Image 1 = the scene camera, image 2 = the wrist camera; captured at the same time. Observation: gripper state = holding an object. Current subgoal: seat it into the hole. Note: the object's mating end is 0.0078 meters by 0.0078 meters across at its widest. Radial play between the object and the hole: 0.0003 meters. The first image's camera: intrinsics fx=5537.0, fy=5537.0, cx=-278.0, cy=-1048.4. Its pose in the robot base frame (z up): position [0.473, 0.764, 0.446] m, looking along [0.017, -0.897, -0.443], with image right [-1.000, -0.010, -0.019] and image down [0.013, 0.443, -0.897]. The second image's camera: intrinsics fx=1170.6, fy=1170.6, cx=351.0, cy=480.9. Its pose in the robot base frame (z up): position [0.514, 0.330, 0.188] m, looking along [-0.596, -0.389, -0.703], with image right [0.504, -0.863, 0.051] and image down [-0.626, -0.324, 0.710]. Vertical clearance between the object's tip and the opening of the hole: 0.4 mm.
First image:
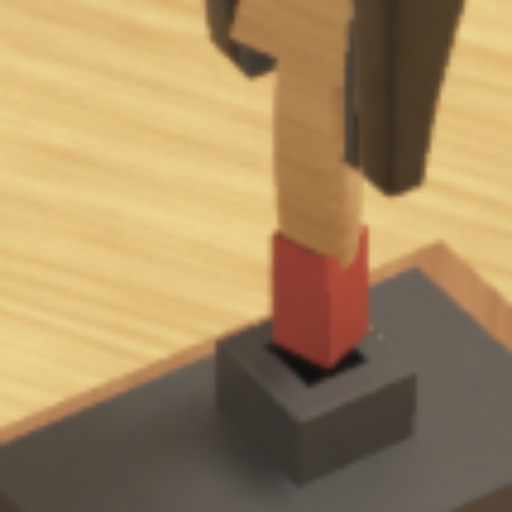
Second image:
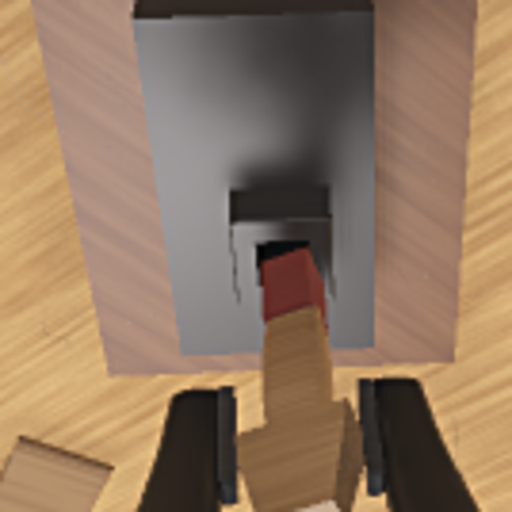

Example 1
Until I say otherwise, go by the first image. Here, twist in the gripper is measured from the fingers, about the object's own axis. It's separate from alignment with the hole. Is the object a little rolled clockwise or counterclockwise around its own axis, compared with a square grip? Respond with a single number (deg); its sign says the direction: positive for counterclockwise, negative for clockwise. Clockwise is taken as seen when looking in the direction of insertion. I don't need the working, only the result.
19
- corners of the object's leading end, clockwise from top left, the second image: [261, 261], [306, 245], [324, 284], [280, 299]
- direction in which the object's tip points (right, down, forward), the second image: [-0.06, -0.68, 0.73]
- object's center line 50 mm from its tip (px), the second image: [301, 485]
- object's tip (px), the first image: [320, 337]
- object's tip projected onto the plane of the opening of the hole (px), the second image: [293, 271]
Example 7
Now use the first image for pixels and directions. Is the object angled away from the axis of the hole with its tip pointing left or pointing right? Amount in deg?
right, 2°
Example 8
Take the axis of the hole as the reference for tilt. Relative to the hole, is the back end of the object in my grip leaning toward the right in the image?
No
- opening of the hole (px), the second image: [283, 263]
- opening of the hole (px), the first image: [316, 353]
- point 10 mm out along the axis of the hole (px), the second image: [283, 301]
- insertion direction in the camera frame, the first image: [0.02, 0.90, 0.44]
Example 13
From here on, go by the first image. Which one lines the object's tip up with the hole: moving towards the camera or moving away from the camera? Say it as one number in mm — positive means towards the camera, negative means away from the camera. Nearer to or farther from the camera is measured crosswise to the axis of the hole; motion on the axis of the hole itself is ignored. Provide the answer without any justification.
2.3
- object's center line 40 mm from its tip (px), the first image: [317, 52]
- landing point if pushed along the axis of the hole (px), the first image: [320, 339]
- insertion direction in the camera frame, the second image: [-0.05, -0.71, 0.70]
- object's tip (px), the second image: [293, 273]
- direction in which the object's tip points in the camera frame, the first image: [0.06, 0.89, 0.45]
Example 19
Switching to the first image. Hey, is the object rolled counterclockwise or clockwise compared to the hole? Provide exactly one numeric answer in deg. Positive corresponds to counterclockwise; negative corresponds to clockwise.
20
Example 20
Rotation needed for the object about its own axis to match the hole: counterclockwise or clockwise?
clockwise
